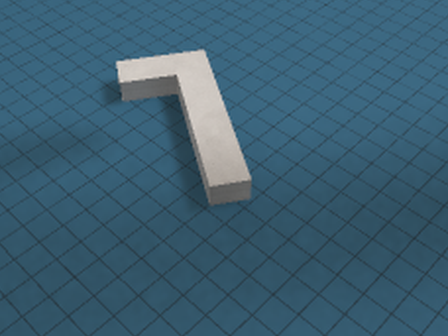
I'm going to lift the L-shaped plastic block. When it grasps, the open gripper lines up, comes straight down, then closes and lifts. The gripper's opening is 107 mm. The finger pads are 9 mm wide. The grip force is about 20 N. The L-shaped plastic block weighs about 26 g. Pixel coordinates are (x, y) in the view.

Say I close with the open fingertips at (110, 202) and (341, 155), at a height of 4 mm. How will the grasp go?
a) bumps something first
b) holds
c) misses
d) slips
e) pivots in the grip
b
